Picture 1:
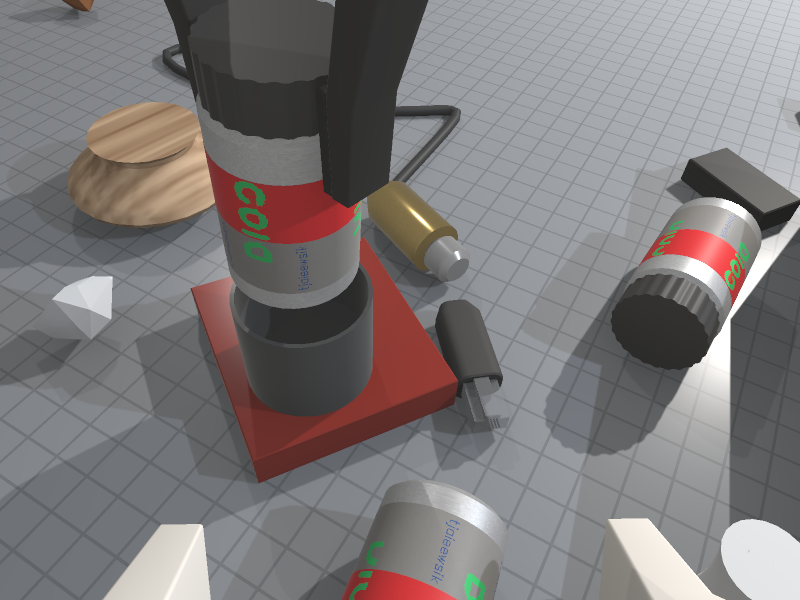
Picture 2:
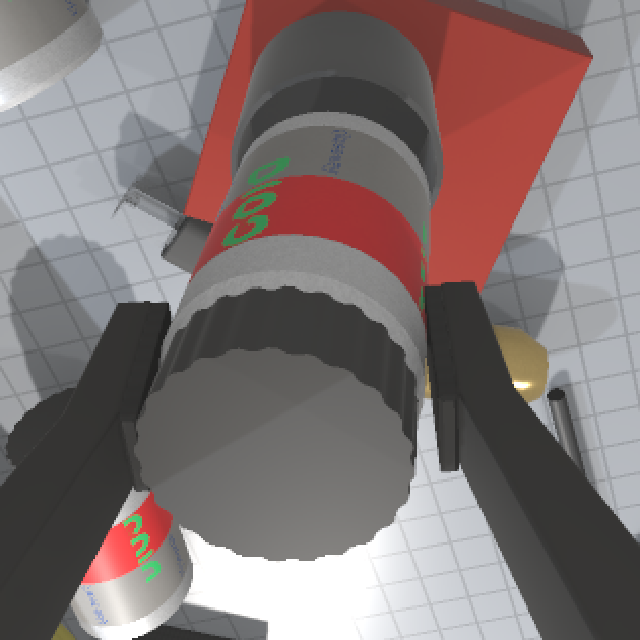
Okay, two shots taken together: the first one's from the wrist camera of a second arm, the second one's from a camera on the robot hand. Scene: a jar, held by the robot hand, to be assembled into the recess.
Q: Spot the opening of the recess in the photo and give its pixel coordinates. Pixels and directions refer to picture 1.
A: (302, 291)
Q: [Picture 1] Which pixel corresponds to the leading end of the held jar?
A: (295, 262)
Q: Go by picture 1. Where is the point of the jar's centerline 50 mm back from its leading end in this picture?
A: (282, 103)
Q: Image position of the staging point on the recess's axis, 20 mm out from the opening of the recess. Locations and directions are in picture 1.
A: (295, 240)
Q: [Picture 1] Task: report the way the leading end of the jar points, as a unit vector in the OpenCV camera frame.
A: [-0.08, 0.63, 0.78]
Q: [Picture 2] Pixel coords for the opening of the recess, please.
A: (336, 169)
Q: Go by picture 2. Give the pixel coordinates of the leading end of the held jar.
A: (332, 196)
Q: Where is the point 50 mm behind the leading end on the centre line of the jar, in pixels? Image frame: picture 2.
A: (292, 378)
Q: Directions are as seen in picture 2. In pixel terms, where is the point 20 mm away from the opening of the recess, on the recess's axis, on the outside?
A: (333, 223)
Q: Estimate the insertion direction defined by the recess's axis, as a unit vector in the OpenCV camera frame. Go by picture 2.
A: [-0.01, -0.45, 0.89]
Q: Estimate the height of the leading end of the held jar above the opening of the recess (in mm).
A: 13 mm
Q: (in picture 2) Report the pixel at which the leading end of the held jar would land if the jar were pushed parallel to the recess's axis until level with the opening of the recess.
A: (335, 163)
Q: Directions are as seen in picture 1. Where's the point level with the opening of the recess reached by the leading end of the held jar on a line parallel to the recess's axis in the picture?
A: (299, 294)
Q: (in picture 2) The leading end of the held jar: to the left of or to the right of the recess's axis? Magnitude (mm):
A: 0 mm
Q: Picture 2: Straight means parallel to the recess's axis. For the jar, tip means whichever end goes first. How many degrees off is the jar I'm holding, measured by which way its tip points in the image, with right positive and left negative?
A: 4°
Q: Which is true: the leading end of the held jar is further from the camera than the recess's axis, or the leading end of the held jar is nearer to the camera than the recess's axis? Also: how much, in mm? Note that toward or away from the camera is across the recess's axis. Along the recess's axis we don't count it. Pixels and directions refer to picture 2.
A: nearer, 1 mm
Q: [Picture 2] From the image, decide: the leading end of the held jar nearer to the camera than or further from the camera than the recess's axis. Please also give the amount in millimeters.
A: nearer, 1 mm
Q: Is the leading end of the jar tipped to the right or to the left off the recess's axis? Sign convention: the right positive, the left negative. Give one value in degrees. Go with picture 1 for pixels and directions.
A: -2
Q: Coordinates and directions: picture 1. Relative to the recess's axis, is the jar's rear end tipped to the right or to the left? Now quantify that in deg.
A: right, 2°
